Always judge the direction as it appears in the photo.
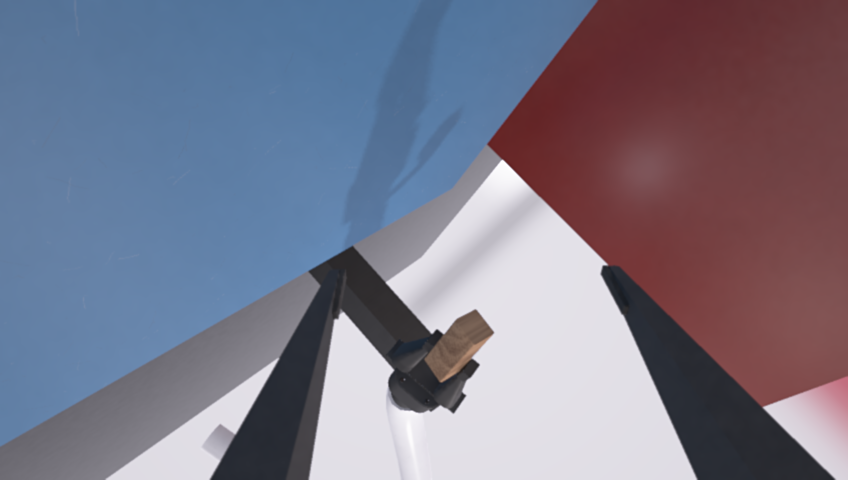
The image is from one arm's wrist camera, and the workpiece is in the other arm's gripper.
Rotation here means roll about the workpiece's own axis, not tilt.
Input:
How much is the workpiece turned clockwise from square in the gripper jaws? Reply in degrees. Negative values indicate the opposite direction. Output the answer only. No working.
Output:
19
